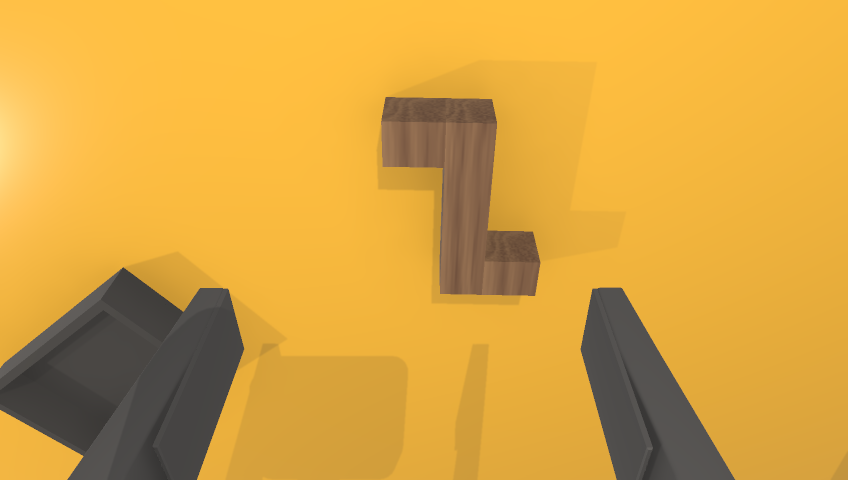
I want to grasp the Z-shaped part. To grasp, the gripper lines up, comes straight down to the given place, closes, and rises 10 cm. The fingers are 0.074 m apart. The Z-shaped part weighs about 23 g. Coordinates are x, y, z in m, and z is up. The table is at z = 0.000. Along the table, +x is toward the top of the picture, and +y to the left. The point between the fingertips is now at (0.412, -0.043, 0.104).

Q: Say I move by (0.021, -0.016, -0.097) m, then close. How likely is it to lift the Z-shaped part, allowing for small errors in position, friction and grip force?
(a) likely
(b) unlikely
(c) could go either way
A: b
